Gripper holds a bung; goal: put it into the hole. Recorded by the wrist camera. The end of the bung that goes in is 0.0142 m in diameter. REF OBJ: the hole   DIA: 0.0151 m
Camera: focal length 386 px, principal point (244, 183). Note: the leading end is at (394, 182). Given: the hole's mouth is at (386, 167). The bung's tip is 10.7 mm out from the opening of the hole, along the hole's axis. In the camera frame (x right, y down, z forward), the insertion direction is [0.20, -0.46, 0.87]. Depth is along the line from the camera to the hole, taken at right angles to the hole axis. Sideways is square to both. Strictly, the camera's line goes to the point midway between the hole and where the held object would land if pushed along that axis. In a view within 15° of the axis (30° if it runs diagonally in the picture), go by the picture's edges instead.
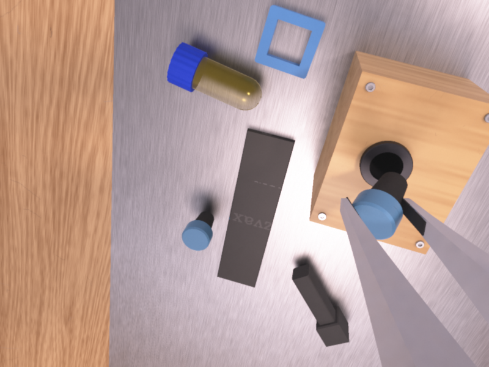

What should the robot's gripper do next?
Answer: Tilt the bung's back end 28° right and 4° towards the camera, pivoting on its leading end. Move the bung 1 mm left and 3 mm towards the camera. Then guide it straight in.

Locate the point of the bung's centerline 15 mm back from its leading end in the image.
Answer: (381, 203)

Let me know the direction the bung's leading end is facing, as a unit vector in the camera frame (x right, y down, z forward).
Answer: [0.57, -0.58, 0.58]

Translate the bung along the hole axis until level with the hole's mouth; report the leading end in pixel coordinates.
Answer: (390, 172)
